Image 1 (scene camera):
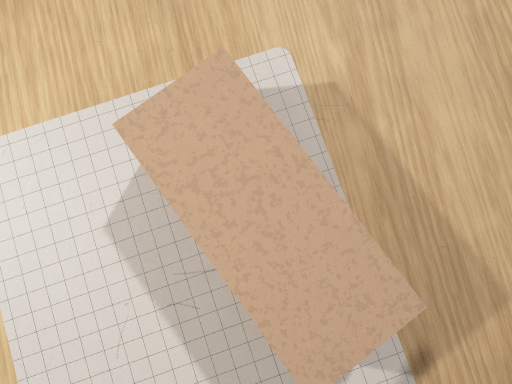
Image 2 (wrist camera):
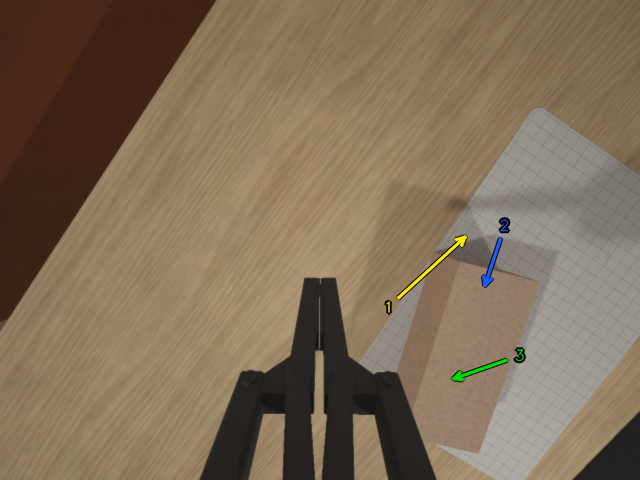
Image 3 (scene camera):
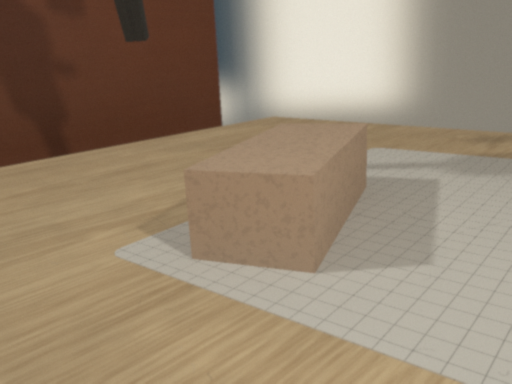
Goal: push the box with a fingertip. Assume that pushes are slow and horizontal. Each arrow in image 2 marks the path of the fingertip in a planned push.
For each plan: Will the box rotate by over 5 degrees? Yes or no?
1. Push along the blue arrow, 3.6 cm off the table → No
